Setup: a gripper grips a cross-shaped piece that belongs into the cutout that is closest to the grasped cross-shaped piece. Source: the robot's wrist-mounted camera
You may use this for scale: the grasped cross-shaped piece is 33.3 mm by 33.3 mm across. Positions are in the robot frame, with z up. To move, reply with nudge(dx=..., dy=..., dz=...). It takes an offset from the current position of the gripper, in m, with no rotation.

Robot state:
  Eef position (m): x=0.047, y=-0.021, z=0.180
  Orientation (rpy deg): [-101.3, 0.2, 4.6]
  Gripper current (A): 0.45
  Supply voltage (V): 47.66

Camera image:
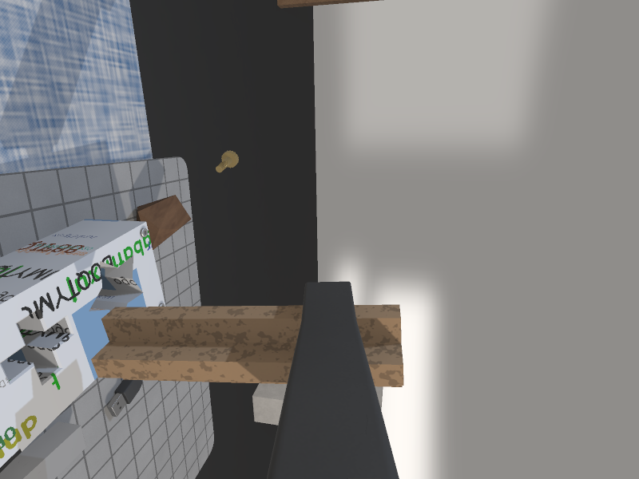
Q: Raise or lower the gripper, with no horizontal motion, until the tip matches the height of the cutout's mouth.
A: nudge(dx=0.000, dy=0.000, dz=-0.038)

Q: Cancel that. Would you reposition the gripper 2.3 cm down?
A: nudge(dx=0.000, dy=0.000, dz=-0.023)
